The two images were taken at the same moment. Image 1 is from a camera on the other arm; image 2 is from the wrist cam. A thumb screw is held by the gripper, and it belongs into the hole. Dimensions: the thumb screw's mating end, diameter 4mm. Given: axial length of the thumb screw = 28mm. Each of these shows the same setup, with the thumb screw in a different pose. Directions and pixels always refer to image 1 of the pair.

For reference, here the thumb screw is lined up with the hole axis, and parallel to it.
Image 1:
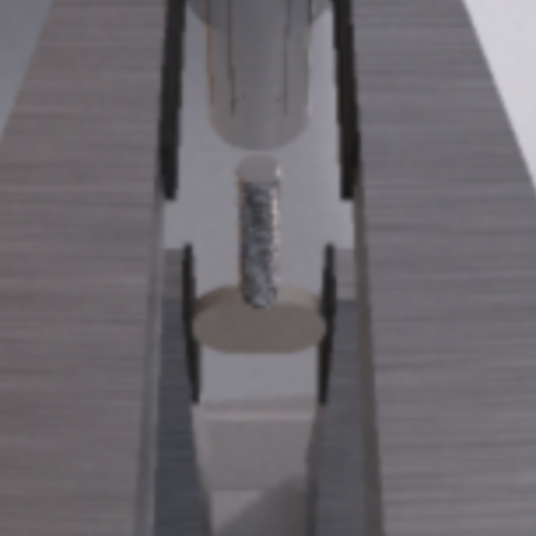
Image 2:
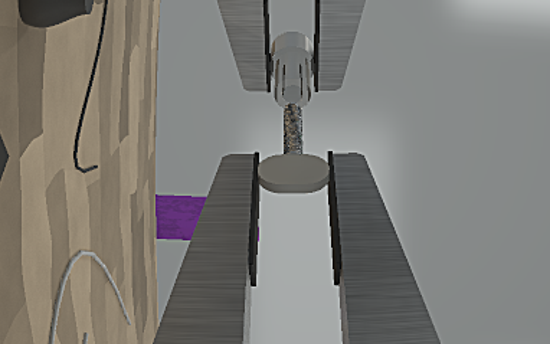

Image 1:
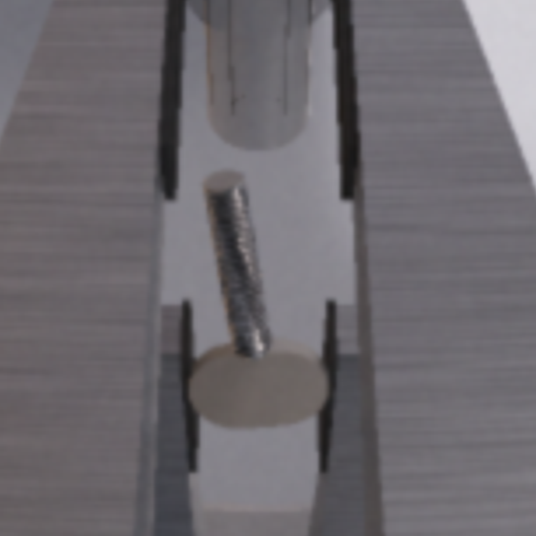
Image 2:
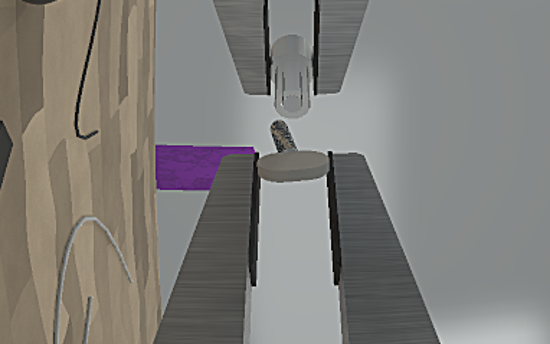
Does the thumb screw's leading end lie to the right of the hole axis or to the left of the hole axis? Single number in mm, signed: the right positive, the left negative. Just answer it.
-3
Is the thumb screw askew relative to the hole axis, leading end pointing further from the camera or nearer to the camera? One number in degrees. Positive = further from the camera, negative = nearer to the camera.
+20
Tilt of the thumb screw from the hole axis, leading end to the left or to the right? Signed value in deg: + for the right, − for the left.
-7
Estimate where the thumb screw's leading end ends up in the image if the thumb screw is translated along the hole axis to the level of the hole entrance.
x=221, y=113
